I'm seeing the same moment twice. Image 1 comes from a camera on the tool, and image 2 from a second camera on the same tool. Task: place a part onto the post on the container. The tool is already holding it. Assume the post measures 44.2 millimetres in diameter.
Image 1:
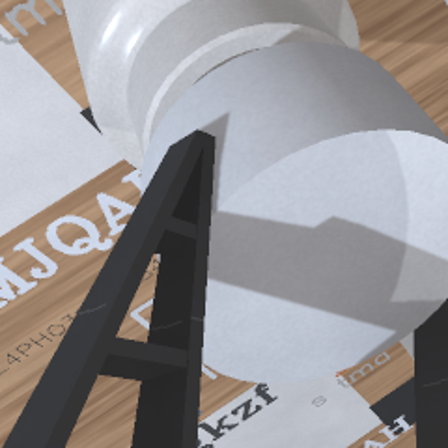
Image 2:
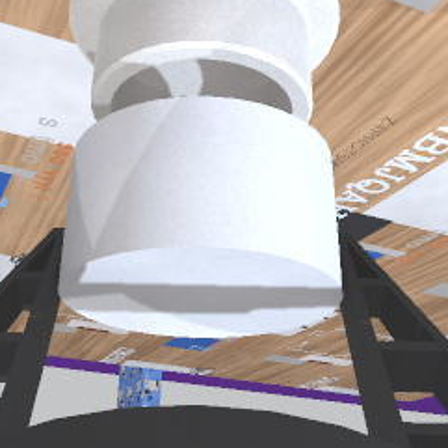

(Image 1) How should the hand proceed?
It's lined up and straight, so slide it straight on.

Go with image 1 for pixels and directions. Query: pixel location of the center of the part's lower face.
(286, 167)

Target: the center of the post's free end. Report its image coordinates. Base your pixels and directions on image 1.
(266, 133)

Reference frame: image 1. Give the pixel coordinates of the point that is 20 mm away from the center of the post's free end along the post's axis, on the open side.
(303, 197)

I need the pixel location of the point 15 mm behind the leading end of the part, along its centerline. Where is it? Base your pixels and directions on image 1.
(316, 221)

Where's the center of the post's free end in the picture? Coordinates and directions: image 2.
(201, 115)

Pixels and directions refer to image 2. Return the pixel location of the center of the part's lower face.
(201, 168)

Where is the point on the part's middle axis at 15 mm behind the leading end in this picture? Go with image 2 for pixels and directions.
(200, 240)

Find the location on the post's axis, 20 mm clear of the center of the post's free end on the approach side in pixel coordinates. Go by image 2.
(198, 205)

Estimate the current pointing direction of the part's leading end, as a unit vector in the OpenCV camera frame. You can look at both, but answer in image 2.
[0.03, -0.89, 0.46]

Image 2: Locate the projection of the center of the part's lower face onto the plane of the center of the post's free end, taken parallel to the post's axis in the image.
(203, 115)

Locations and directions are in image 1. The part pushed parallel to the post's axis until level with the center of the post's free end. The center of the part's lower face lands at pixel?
(265, 131)
